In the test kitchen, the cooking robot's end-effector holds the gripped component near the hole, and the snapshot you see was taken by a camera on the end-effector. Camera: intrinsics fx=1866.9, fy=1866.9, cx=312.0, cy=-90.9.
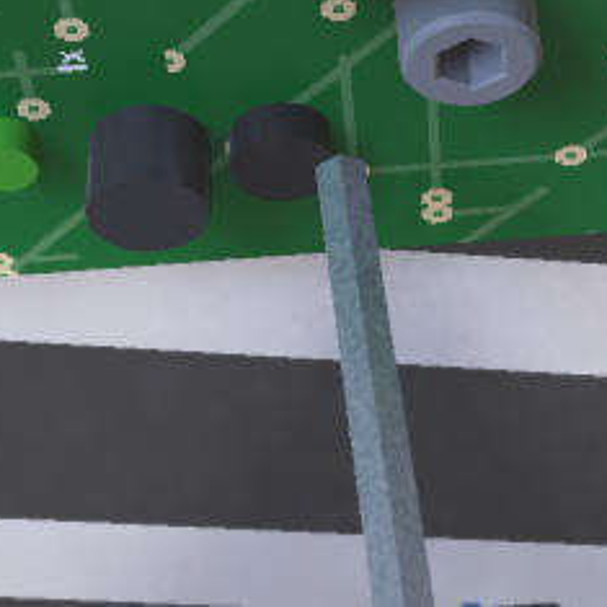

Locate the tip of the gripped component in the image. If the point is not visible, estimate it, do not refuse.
(340, 170)
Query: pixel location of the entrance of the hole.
(471, 65)
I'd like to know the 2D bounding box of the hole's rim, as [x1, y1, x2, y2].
[438, 41, 504, 87]
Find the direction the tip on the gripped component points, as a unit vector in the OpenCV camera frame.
[-0.10, -0.65, 0.76]
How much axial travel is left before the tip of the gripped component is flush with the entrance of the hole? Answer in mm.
1.7 mm
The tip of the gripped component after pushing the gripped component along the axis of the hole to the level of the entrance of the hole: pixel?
(338, 145)
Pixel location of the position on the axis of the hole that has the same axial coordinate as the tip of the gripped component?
(474, 90)
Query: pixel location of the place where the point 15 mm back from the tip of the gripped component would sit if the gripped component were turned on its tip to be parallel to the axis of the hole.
(355, 420)
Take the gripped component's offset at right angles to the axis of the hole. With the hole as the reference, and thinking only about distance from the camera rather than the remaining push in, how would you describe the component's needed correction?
Closer to the camera
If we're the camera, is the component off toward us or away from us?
away from us
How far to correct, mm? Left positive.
-7.4 mm
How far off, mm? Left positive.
7.4 mm
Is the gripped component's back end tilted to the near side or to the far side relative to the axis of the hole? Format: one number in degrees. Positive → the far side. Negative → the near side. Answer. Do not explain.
-4
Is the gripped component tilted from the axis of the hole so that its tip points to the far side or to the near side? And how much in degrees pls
4° to the far side
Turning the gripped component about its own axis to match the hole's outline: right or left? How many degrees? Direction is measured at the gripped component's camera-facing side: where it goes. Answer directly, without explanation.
0°
